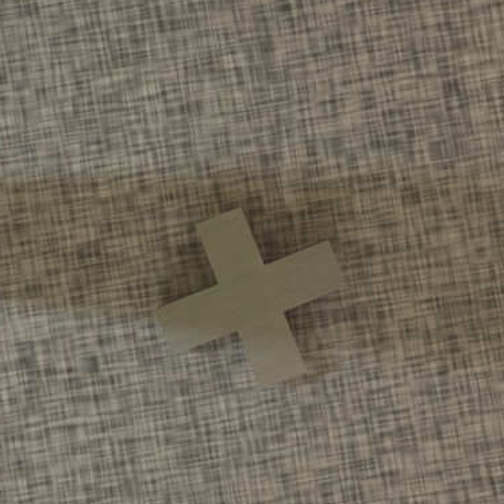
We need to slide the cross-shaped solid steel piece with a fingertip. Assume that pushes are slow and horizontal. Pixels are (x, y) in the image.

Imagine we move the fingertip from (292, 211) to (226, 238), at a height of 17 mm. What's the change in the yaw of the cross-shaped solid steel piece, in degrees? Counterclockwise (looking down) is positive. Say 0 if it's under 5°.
21
